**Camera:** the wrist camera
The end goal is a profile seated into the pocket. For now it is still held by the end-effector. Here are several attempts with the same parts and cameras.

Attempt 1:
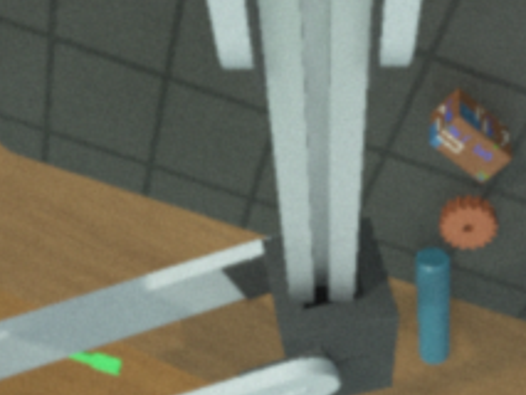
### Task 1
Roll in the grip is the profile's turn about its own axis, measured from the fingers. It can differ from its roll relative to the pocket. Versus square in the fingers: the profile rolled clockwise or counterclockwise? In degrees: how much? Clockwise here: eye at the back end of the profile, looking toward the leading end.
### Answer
0.0 degrees
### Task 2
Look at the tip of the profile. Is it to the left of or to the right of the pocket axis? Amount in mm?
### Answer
1.5 mm left
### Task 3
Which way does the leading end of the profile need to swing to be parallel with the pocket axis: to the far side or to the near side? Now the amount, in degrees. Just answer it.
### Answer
0.5 degrees to the far side
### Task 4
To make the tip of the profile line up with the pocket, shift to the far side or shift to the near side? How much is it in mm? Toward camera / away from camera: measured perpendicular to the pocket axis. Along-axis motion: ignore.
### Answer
0.7 mm to the far side
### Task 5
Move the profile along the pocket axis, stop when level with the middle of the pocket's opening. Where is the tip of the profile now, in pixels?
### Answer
(321, 278)

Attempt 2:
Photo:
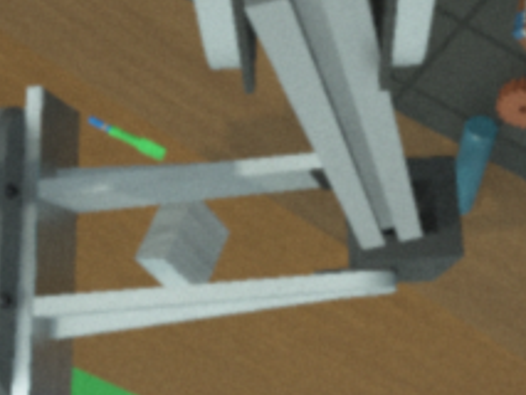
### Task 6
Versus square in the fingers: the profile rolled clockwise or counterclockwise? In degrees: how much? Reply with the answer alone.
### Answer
7.8 degrees counterclockwise
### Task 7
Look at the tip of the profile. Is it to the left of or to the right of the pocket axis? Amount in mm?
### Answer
7.4 mm left
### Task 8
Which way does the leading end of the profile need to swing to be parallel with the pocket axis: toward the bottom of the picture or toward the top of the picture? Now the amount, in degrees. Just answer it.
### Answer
8.1 degrees up
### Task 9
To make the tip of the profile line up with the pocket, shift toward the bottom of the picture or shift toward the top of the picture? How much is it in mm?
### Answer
5.9 mm up
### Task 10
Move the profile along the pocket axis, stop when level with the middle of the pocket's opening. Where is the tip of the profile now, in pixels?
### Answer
(381, 227)

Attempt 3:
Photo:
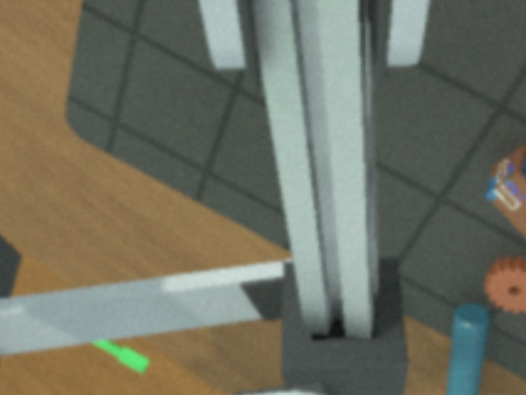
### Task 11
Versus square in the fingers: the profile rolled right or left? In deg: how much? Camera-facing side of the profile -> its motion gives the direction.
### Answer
11.1 degrees left
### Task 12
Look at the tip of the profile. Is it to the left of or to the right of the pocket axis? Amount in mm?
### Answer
0.0 mm
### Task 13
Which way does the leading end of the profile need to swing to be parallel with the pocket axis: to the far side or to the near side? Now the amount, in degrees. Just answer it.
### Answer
5.0 degrees to the far side
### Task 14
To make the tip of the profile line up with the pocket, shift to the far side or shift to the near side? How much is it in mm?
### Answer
0.1 mm to the far side
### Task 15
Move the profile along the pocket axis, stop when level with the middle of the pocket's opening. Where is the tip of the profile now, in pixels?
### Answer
(342, 310)

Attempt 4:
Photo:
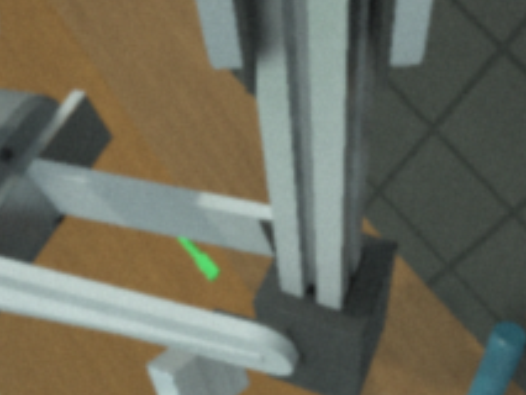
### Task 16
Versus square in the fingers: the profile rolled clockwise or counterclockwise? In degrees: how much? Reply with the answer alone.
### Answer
22.0 degrees clockwise
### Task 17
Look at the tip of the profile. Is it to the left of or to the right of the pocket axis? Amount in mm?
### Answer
1.4 mm left
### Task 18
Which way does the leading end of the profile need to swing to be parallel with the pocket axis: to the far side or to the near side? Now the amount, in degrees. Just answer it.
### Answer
0.0 degrees
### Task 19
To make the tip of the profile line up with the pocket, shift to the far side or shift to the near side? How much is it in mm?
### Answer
4.0 mm to the far side
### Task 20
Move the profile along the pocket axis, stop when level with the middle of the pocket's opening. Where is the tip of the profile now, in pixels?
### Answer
(321, 284)

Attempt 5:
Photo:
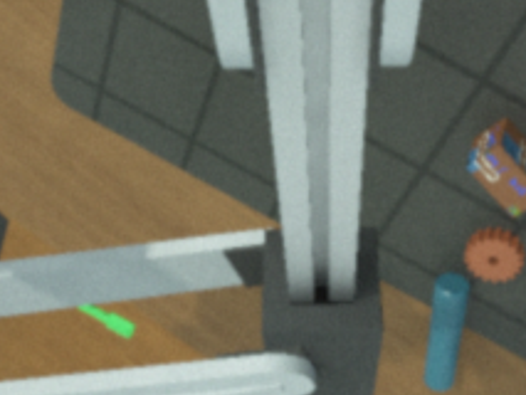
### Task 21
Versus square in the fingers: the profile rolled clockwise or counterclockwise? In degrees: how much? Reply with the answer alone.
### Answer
0.0 degrees
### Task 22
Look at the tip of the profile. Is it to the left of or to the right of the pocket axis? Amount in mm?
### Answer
0.0 mm
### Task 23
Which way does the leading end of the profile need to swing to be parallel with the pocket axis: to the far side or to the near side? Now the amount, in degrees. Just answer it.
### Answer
0.0 degrees
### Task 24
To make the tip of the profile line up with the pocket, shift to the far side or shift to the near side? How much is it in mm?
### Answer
0.0 mm
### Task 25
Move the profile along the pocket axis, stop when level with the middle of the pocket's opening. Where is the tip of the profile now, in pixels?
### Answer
(321, 276)

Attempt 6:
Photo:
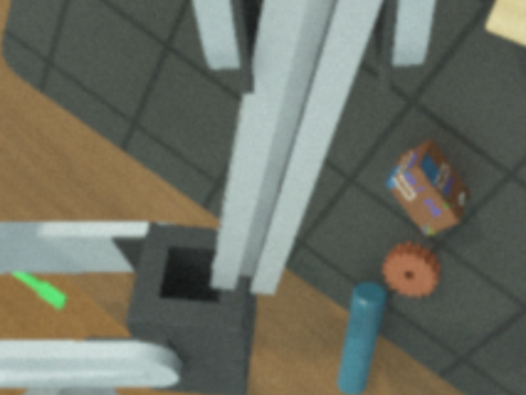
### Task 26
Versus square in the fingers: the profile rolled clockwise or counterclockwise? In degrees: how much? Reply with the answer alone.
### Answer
3.3 degrees clockwise
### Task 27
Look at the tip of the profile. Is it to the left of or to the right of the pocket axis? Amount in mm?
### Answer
12.9 mm right
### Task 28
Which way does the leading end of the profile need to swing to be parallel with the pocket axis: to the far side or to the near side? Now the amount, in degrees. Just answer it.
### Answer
2.4 degrees to the near side
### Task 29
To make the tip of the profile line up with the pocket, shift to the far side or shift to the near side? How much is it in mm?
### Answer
4.3 mm to the far side
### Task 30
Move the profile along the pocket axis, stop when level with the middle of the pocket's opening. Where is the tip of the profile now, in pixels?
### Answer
(245, 282)

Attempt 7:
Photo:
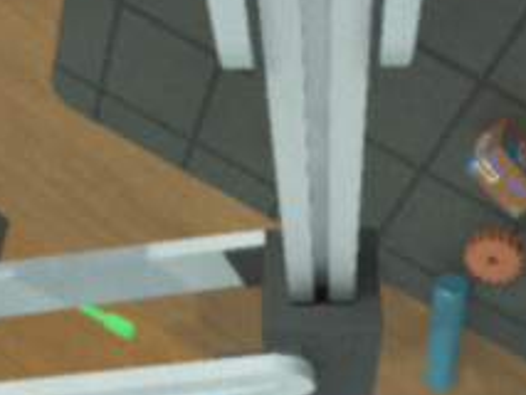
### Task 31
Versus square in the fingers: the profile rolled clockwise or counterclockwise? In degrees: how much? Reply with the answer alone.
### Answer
0.0 degrees
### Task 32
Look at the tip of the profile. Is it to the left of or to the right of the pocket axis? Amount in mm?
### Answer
0.1 mm right
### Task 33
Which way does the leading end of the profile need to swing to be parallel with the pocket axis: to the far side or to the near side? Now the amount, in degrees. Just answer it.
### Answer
0.0 degrees
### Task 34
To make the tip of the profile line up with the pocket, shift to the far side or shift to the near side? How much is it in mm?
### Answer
0.1 mm to the far side
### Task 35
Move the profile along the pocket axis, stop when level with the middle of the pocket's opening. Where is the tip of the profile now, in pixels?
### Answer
(321, 277)
